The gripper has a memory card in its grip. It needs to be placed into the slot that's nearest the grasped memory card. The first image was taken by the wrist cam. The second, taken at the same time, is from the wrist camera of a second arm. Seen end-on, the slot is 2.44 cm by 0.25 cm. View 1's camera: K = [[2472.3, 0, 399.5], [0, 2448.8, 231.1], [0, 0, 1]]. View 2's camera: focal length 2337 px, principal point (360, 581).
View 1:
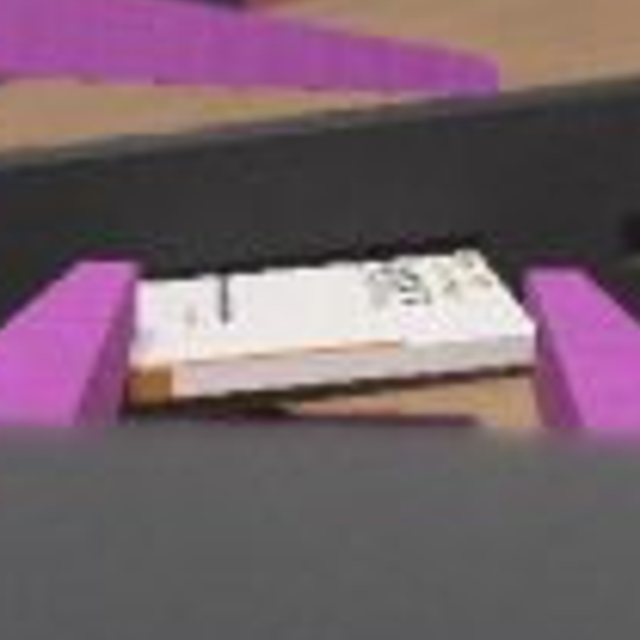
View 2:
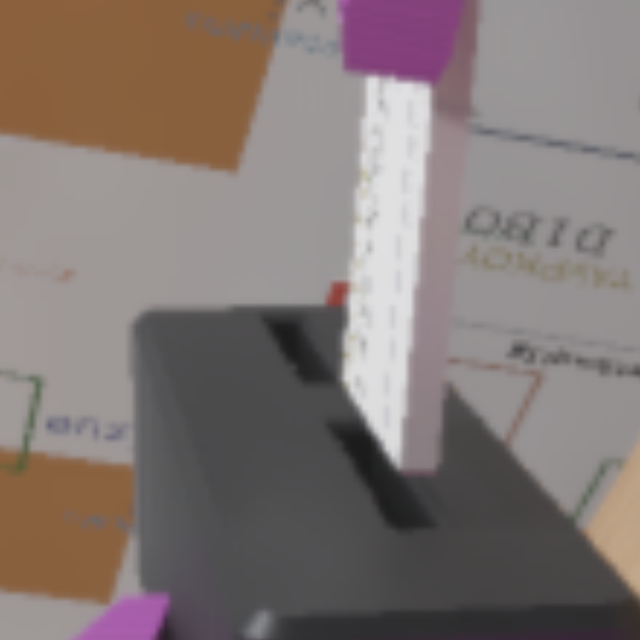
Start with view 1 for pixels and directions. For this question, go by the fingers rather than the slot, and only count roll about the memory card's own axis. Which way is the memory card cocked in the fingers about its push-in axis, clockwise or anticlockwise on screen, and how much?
anticlockwise, 6°
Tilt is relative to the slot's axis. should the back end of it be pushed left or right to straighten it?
left
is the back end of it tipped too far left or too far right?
right
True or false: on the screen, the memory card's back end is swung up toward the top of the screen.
False
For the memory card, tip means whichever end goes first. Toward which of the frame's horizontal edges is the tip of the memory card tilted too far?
Toward the top edge
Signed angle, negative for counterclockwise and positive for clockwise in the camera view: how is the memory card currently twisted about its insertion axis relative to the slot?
2°
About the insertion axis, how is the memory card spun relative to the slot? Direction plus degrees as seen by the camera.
CW 2°
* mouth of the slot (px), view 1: (307, 279)
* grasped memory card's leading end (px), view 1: (309, 282)
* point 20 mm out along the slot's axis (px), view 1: (312, 304)
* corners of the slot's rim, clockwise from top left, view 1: (136, 283), (472, 242), (476, 275), (140, 316)
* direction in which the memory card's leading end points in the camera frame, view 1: [-0.08, -0.13, 0.99]
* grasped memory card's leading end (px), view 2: (386, 425)
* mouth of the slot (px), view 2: (385, 469)
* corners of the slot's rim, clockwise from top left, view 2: (334, 421), (372, 420), (445, 525), (400, 526)
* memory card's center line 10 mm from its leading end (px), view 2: (401, 252)
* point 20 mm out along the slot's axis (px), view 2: (390, 119)
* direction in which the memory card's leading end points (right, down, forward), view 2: [-0.08, 0.96, 0.26]
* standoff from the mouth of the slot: 2.6 mm
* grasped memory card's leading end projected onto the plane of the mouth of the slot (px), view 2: (385, 468)
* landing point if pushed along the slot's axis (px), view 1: (308, 279)
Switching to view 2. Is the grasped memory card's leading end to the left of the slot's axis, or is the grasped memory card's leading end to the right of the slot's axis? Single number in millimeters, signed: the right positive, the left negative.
0.0
